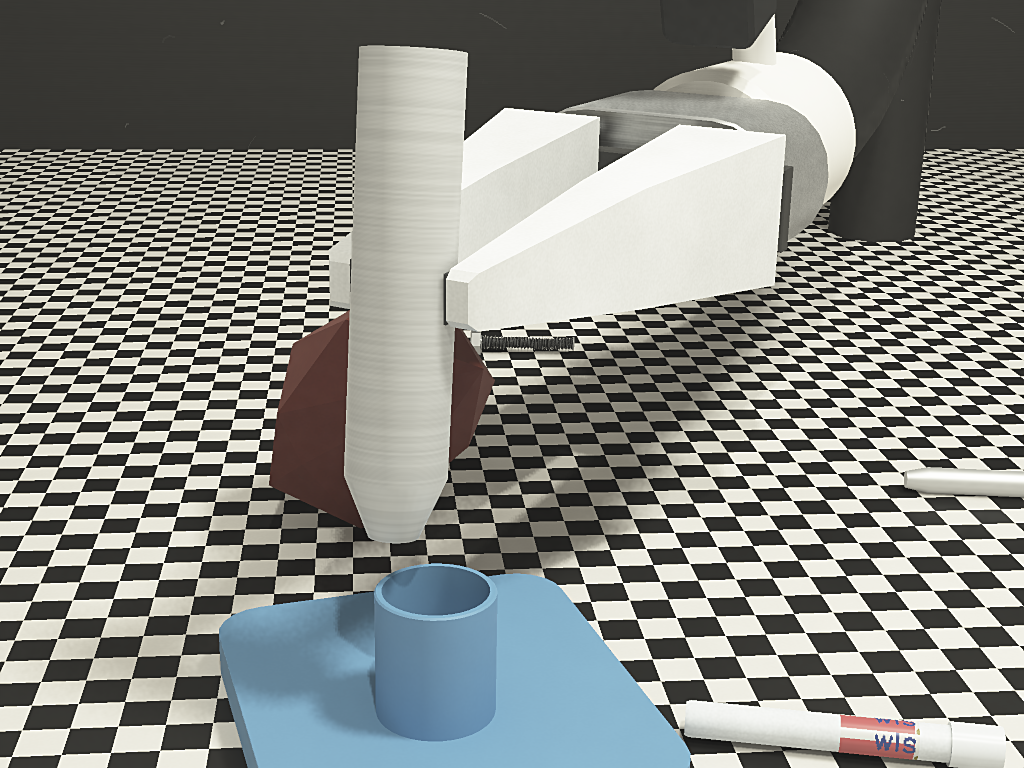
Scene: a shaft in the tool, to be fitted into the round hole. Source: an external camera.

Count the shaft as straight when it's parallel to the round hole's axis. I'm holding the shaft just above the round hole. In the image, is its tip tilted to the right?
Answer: No
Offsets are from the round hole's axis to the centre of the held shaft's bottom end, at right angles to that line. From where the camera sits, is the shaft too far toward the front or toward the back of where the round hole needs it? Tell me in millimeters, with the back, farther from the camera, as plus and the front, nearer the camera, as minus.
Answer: +5.8 mm
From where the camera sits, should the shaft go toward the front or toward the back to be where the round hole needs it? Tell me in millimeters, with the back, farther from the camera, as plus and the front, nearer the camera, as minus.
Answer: -5.8 mm
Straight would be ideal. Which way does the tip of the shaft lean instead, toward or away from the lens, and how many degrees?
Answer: Toward the lens, 9°
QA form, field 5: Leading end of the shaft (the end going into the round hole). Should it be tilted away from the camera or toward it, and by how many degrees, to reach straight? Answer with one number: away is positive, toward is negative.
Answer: 9°
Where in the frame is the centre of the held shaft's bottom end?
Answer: [393, 536]
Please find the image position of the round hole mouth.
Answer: [435, 589]
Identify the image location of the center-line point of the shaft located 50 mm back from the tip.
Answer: [402, 308]
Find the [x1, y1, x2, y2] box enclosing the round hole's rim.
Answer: [381, 566, 490, 615]
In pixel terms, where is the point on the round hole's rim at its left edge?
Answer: [381, 590]
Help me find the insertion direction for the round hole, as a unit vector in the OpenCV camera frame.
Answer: [-0.02, 0.95, 0.32]
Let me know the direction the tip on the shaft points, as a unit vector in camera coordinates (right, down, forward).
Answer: [-0.05, 0.99, 0.16]
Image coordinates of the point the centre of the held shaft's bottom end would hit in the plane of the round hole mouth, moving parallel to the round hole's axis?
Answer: [393, 578]
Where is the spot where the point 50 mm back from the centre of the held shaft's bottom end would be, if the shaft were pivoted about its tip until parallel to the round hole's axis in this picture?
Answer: [391, 315]
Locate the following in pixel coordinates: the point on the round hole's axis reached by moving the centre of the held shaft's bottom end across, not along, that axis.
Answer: [435, 547]
